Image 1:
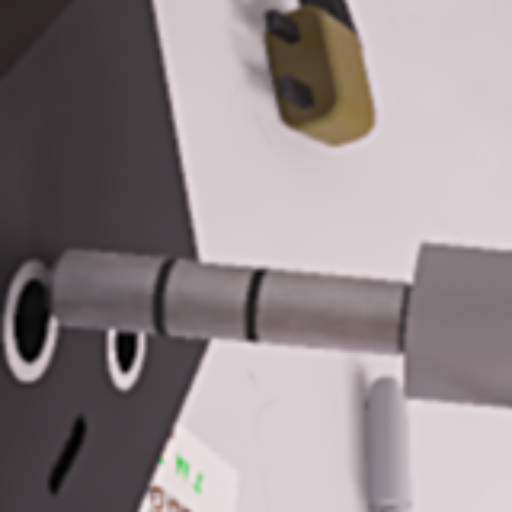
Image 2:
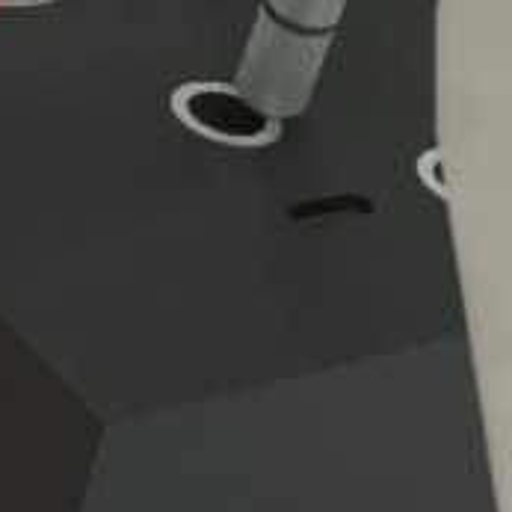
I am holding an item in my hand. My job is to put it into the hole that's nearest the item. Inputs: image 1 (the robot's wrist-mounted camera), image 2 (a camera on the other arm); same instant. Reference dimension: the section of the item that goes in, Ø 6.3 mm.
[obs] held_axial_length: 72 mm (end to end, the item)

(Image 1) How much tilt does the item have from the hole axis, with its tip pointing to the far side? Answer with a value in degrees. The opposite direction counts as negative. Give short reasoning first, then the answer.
If it were straight, the item would be seen about 67° from end-on
It's seen about 69° from end-on
Its back end leans 69 - 67 = 2° to the far side, so its tip points to the near side
=> -2
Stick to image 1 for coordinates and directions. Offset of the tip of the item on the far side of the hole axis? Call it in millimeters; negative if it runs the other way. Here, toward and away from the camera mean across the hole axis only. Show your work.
Image 1: tip at [56, 286], hole at [31, 320]
Image 2: tip at [267, 102], hole at [226, 114]
Let g be the gap along the axis, d the offset away from image 1's camera, and s the offset downward in image 1
s ≈ -2.9 mm
In image 1 it looks 1.7 mm out along the axis: 0.92 g + 0.4 d + 0.01 s = 1.7
In image 2 it looks 3.0 mm across the axis (right is positive): 0.99 d + 0.15 s = 3.0
Solving: g = 0.4 mm, d = 3.5 mm
=> 3.5
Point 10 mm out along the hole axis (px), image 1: [155, 322]
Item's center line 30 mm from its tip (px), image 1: [414, 319]
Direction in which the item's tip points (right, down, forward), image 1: [-1.00, -0.10, -0.02]
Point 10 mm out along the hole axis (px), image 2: [257, 8]
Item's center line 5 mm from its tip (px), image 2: [284, 53]
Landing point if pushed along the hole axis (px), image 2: [266, 105]
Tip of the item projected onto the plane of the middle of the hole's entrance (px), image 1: [51, 286]
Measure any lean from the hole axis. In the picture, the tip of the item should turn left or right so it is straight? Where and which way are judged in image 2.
right
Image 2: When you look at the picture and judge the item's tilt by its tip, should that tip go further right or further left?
The tip should go further right.
